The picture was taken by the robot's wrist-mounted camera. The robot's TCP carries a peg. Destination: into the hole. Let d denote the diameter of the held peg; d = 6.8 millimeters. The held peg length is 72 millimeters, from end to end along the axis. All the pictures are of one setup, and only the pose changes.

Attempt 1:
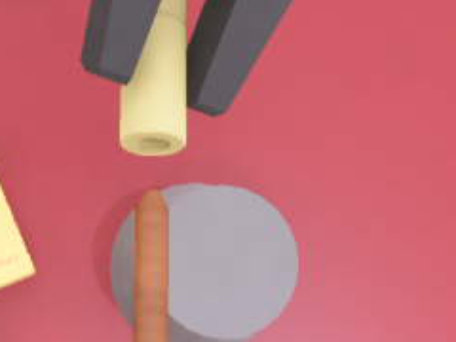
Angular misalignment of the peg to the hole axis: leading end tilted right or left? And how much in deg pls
Left, 0.1 deg

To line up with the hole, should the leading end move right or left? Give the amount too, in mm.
Left, 0.1 mm

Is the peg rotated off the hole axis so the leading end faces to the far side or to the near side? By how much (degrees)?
Far side, 0.3 deg

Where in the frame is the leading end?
(152, 191)

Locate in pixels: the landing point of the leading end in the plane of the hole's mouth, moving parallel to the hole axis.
(153, 153)

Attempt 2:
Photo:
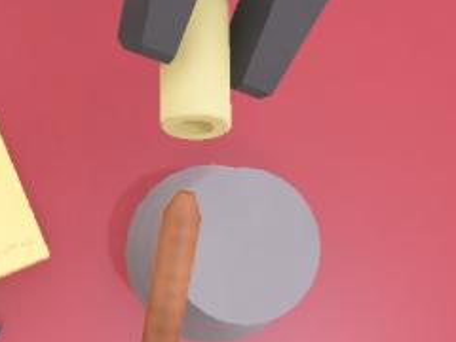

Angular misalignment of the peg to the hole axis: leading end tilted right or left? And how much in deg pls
Right, 9.4 deg

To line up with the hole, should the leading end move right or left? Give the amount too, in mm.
Right, 1.6 mm

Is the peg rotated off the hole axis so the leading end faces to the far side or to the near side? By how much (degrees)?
Near side, 31.4 deg

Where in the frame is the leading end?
(186, 192)

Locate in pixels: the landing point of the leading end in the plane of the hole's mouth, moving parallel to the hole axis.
(186, 109)

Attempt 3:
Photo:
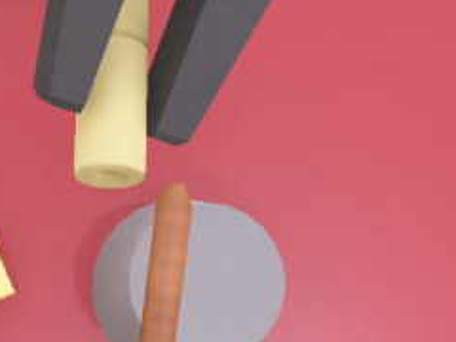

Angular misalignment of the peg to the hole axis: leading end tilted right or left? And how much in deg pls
Right, 5.9 deg

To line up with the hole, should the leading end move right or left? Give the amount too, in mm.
Left, 12.4 mm

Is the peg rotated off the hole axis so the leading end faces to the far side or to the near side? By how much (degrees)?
Near side, 19.6 deg

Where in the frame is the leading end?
(177, 182)

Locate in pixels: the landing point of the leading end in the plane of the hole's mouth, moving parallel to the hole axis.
(177, 179)

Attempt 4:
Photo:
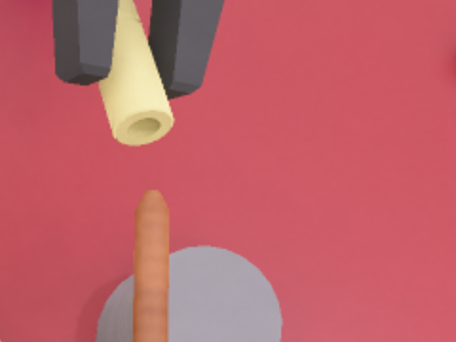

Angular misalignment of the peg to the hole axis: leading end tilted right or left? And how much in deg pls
Right, 16.5 deg

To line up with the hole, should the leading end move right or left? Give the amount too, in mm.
Right, 2.1 mm

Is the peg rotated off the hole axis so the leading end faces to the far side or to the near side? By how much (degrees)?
Near side, 8.6 deg

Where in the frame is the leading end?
(152, 191)

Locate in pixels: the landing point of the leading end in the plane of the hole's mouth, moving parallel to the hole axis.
(133, 129)

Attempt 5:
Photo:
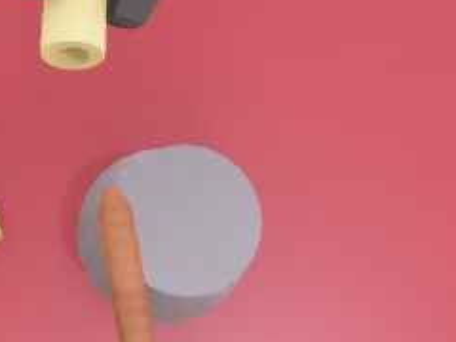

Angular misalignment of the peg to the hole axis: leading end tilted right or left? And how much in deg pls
Left, 11.1 deg

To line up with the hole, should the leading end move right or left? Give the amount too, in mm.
Left, 8.8 mm

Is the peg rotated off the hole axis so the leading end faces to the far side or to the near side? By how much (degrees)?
Near side, 4.5 deg

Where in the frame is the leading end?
(111, 189)

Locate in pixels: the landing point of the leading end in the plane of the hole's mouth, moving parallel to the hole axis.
(115, 62)

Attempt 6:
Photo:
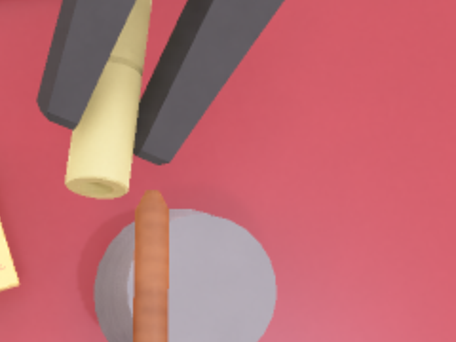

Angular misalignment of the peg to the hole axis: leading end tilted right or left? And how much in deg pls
Left, 5.3 deg

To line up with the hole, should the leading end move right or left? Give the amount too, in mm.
Left, 11.4 mm

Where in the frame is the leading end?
(152, 191)

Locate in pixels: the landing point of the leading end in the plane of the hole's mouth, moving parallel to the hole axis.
(153, 187)

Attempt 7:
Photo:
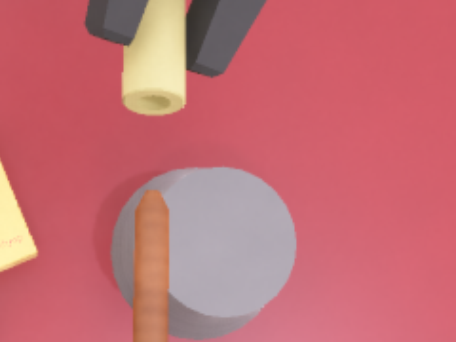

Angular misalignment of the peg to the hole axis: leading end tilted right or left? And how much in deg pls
0.0 deg

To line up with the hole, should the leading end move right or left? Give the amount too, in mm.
0.0 mm

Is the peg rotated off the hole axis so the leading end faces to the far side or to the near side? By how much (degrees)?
0.0 deg

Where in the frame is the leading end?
(152, 191)

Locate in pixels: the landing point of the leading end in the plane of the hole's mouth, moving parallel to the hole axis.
(153, 102)
